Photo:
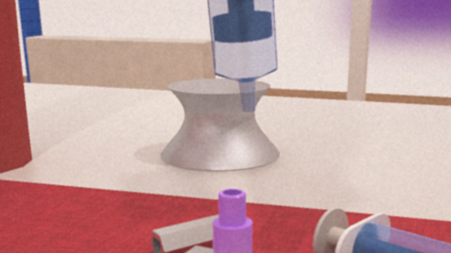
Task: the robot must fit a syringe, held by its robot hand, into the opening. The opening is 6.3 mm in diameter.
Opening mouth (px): (232, 192)
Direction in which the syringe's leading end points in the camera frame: [0.08, 0.91, 0.42]
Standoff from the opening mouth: 26.7 mm
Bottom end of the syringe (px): (249, 110)

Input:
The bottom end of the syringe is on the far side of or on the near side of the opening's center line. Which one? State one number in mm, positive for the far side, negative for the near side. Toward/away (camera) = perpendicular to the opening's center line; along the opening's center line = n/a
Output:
-2.2

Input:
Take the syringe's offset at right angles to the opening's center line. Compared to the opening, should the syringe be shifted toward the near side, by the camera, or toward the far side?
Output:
Toward the far side, 2.2 mm.
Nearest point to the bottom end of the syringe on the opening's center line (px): (231, 109)

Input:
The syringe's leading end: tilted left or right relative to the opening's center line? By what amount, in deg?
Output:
4° right

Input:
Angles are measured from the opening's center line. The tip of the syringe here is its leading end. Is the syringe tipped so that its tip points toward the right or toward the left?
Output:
Its tip points toward the right.
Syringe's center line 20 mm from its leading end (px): (243, 42)

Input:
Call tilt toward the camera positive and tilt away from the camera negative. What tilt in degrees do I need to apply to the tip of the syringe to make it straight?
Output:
+6°

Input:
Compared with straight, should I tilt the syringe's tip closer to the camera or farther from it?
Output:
Closer to the camera.
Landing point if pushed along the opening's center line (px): (248, 194)
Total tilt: 7°
